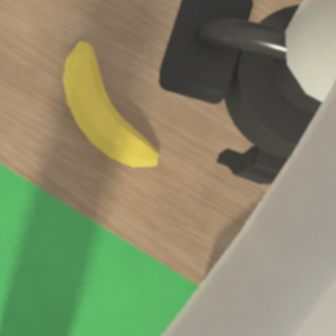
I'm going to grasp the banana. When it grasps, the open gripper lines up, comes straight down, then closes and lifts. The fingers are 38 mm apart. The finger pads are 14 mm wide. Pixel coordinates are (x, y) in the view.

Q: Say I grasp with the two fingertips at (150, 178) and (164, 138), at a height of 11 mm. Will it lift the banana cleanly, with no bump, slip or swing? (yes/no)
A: no
